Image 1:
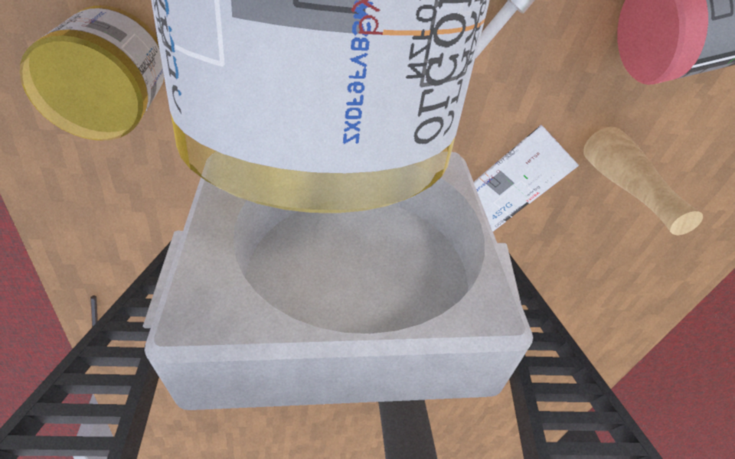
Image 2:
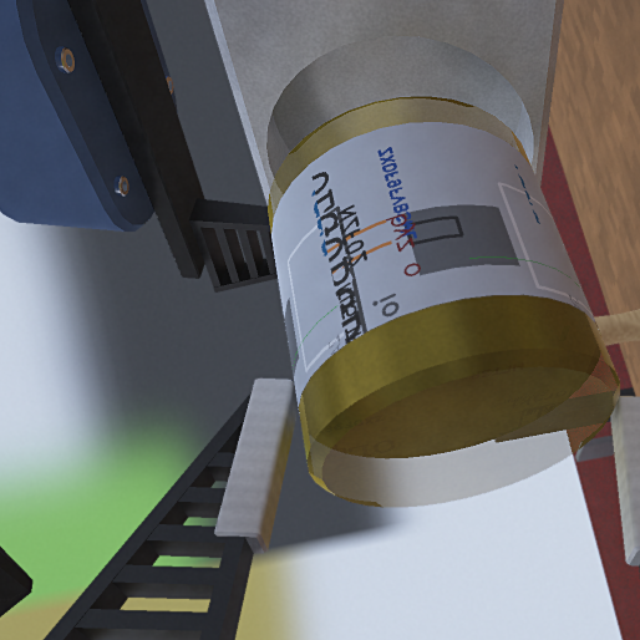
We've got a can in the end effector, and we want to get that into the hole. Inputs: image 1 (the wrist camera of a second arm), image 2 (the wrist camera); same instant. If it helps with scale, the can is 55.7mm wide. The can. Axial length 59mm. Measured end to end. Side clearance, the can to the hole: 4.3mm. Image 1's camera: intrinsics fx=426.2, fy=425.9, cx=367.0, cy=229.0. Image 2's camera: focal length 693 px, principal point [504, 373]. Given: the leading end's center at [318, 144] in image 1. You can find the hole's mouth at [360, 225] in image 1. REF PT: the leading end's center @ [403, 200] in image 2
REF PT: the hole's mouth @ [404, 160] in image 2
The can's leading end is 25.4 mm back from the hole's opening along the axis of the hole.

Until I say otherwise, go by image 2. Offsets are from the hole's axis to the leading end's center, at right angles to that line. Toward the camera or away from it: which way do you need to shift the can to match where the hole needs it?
Away
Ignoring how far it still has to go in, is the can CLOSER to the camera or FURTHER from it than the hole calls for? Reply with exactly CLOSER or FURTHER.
CLOSER
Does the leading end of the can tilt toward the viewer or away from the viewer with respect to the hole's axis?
toward
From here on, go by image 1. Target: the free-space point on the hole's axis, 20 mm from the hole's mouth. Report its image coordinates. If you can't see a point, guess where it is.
[365, 162]
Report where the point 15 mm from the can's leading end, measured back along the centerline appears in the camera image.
[321, 73]
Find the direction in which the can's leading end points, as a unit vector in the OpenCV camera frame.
[-0.11, 0.80, 0.59]
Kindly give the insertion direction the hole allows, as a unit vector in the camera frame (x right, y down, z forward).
[-0.06, 0.71, 0.71]
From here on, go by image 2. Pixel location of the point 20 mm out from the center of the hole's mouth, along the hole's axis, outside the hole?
[409, 218]
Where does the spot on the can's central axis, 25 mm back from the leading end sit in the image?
[429, 293]
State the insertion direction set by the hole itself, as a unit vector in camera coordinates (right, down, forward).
[-0.14, -0.83, 0.54]
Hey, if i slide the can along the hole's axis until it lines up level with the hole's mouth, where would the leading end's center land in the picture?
[396, 124]
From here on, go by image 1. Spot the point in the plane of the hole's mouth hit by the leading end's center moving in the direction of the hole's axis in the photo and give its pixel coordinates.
[320, 228]
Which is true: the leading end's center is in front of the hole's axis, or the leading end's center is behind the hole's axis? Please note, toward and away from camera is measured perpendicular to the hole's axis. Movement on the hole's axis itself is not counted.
in front
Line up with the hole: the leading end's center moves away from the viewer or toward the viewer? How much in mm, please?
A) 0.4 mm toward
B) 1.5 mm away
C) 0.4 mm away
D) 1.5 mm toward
B
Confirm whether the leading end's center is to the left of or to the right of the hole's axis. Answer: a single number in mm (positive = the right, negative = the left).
-10.4
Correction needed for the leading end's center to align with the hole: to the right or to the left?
right
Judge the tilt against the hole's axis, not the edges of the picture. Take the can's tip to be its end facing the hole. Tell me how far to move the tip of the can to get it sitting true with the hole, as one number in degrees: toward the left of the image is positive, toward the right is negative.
-3°
